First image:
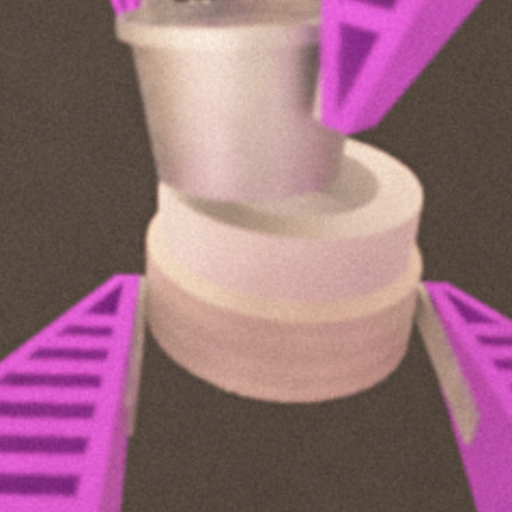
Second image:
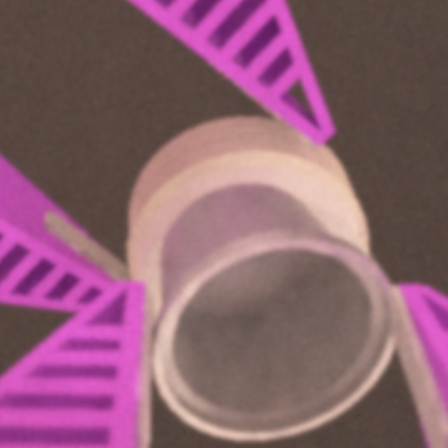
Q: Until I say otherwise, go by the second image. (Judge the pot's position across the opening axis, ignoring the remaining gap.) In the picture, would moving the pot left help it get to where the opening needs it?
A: No
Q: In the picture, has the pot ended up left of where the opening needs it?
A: Yes
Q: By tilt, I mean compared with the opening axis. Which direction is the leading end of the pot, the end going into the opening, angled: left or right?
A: left
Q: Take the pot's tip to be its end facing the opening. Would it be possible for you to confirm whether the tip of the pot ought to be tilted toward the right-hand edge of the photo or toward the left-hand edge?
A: It ought to be tilted toward the right-hand edge.
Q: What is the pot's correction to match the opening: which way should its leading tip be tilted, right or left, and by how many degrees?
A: Right, 8 degrees
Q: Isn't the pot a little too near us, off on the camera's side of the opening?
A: Yes
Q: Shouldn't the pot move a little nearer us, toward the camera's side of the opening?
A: No
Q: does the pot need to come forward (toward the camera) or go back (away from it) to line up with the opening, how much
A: back, 13 mm
